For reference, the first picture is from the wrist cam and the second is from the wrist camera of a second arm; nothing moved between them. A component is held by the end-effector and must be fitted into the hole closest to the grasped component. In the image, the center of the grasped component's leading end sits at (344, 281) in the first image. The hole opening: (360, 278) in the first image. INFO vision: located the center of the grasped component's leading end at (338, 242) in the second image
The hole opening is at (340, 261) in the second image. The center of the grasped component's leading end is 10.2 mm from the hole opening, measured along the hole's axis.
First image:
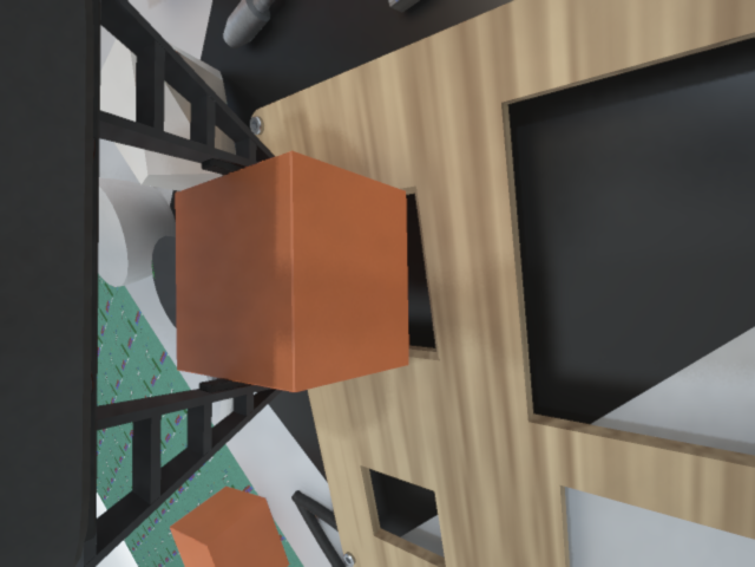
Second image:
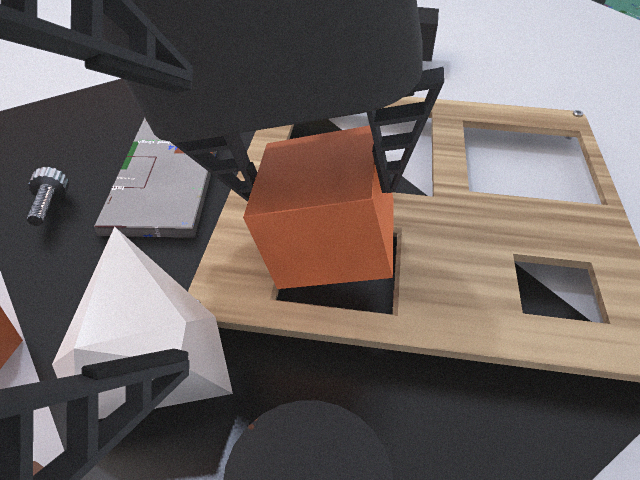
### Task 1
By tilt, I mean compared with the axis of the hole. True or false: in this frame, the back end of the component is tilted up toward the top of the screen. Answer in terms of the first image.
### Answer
True

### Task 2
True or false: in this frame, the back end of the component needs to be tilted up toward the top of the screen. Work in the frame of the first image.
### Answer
False

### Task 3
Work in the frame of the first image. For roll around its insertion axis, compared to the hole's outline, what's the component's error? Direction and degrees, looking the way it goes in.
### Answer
Counterclockwise 2°

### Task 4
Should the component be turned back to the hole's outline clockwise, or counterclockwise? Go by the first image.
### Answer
clockwise

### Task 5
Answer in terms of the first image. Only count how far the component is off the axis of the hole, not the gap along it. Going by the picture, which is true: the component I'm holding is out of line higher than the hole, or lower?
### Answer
higher

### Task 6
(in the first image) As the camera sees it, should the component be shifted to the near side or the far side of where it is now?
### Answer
the far side

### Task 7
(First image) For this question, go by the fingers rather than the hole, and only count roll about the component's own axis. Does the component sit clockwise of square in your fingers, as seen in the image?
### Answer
No

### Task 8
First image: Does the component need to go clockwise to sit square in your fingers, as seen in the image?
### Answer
Yes
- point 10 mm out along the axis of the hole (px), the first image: (341, 285)
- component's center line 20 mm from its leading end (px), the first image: (297, 279)
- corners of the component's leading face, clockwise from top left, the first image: (293, 215), (406, 191), (409, 364), (294, 353)
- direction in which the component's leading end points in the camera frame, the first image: [0.61, 0.00, 0.79]
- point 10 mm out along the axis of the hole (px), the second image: (341, 246)
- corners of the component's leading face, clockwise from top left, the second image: (294, 213), (393, 200), (392, 278), (277, 289)
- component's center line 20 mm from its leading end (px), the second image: (327, 210)
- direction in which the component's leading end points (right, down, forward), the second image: [0.26, 0.71, 0.65]
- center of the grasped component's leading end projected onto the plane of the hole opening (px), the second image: (337, 258)
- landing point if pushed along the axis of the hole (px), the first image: (363, 274)

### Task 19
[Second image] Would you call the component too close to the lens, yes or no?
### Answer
No
